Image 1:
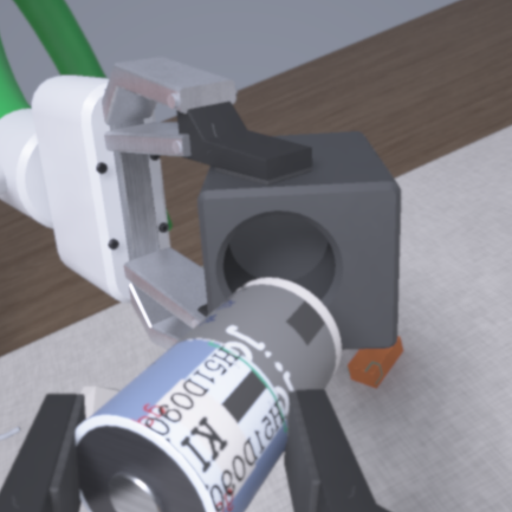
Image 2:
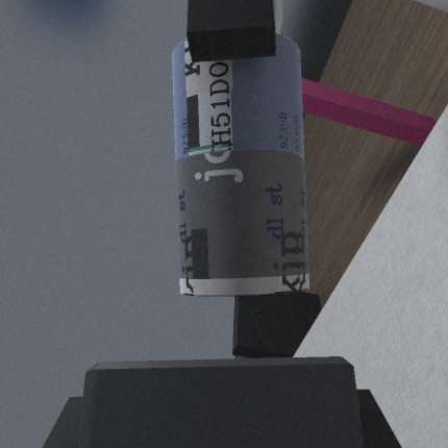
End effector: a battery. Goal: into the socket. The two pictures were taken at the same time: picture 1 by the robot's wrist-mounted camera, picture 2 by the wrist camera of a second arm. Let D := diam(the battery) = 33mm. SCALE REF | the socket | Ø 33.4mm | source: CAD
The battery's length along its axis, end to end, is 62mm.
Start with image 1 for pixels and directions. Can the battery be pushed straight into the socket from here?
No. Tilt the battery's back end 25° right, pivoting on its tip. Move the battery 8.1 mm to the near side. Then push it straight in.
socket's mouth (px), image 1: (279, 270)
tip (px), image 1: (281, 335)
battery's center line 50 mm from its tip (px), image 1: (173, 458)
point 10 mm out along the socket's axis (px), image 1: (279, 285)
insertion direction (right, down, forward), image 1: [0.06, -0.34, 0.94]
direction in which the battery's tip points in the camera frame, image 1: [0.48, -0.31, 0.82]
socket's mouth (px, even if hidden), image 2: (213, 381)
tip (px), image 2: (244, 291)
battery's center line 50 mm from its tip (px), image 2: (237, 97)
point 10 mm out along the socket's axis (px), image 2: (213, 339)
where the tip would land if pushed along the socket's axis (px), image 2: (247, 380)
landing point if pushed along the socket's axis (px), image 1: (280, 295)
